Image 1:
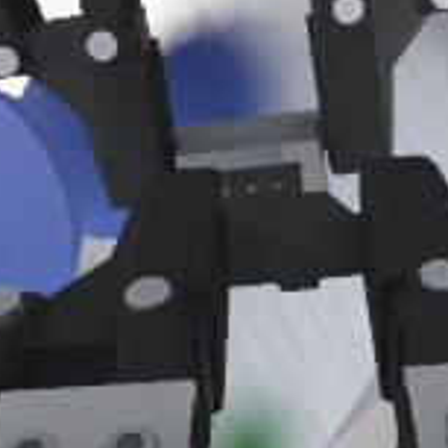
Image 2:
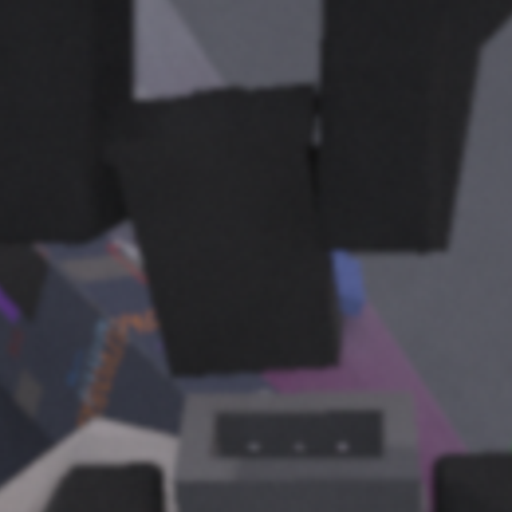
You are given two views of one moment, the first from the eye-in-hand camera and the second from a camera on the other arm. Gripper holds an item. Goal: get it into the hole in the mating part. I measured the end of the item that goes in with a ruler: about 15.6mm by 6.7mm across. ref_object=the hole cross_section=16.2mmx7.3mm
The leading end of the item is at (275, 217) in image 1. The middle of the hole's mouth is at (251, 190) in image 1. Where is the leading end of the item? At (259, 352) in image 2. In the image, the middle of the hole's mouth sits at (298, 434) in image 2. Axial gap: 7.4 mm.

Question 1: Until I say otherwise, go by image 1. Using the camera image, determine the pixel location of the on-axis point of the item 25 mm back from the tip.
(298, 251)

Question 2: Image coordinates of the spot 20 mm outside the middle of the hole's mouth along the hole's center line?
(248, 225)

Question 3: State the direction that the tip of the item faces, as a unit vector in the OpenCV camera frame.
[-0.14, 0.04, 0.99]

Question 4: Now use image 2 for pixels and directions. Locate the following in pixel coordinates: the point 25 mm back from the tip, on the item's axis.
(209, 112)

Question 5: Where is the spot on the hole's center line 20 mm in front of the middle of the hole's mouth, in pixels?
(291, 245)

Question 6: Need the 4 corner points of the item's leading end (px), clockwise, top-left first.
(182, 336), (344, 325), (340, 370), (171, 381)

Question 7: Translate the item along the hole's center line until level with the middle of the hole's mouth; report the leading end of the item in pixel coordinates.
(262, 417)

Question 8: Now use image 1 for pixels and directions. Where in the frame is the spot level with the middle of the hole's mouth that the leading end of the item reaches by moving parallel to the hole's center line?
(275, 205)

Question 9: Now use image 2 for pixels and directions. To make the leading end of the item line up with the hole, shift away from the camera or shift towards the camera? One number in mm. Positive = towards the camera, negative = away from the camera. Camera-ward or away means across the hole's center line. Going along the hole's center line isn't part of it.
2.9

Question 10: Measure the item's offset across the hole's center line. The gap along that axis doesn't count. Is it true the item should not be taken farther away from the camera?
Yes

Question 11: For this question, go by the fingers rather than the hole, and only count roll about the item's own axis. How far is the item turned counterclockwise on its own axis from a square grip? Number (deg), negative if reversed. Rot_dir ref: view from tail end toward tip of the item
0.4

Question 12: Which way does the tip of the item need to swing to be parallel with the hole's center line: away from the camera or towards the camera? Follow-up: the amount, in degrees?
towards, 4.3°

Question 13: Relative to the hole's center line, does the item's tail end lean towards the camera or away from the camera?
towards

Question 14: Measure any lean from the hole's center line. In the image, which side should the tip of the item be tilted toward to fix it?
Left

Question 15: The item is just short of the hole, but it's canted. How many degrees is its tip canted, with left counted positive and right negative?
-6.6°
